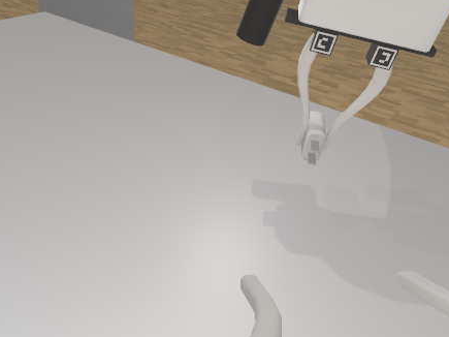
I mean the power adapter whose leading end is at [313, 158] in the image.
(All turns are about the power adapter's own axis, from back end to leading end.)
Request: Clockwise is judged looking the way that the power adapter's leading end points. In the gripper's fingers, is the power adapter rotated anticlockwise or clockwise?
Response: Clockwise
